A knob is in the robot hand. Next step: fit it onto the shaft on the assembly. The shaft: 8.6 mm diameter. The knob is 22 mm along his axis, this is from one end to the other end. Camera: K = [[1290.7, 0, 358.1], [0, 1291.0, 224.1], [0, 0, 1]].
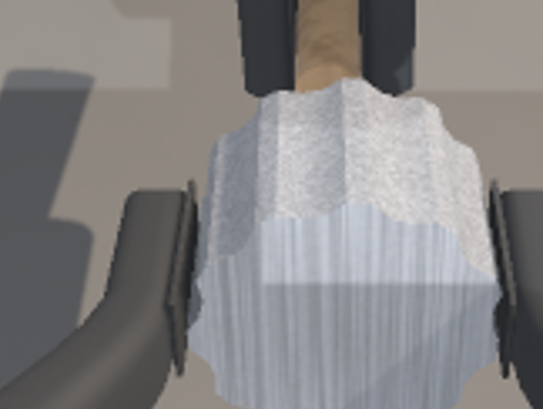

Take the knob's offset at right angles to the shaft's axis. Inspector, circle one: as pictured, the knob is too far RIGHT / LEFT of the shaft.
Right

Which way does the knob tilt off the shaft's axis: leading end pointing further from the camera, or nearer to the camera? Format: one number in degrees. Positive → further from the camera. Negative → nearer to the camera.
-0.2

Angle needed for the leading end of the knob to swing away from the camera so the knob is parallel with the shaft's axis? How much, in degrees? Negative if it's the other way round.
0.2
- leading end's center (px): (341, 198)
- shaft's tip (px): (328, 94)
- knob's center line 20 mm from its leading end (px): (345, 316)
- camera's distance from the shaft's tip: 16.5 cm
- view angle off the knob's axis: 36.8°
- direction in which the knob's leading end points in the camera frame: [-0.03, -0.61, 0.79]
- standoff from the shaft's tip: 22.2 mm
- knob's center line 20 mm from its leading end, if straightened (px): (343, 316)
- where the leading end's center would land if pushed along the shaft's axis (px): (340, 94)
